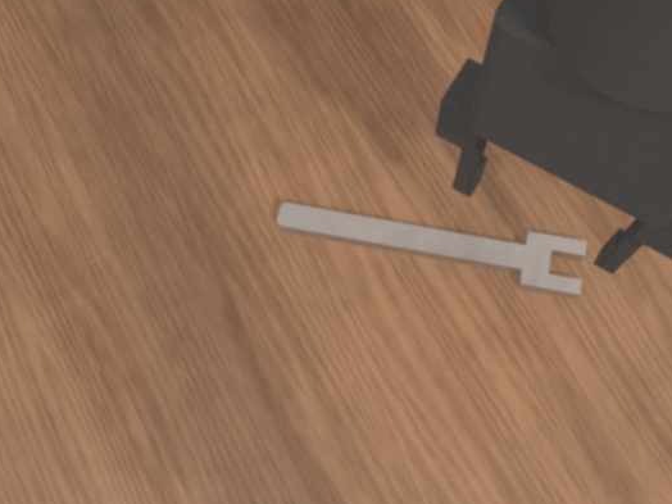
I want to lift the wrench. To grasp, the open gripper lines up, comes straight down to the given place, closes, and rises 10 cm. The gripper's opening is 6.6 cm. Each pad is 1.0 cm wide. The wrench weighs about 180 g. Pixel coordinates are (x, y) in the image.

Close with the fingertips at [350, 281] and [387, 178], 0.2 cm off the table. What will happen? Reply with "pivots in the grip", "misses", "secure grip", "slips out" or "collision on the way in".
secure grip
